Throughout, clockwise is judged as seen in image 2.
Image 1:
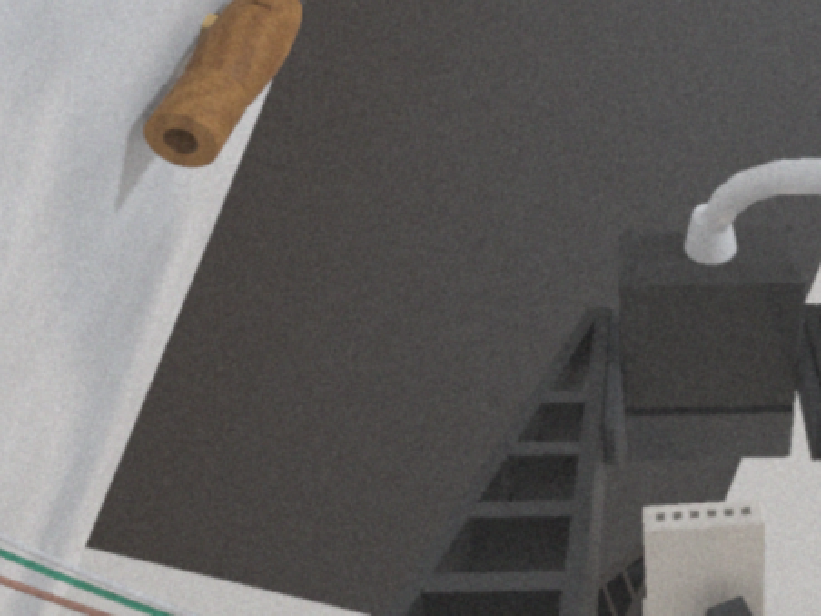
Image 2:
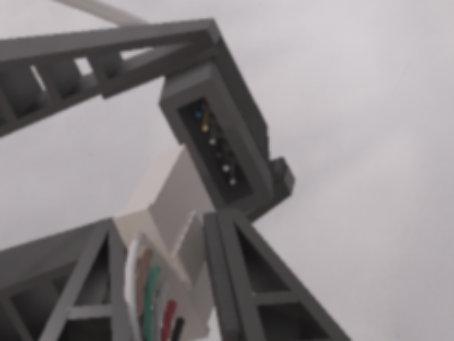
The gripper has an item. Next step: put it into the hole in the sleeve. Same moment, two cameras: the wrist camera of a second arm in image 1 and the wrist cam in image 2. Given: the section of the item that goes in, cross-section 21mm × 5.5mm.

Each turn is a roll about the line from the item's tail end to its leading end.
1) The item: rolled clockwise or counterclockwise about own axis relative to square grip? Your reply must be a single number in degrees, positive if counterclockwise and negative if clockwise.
22
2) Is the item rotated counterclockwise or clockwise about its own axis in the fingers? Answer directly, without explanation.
counterclockwise
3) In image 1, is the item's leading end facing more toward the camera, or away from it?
toward
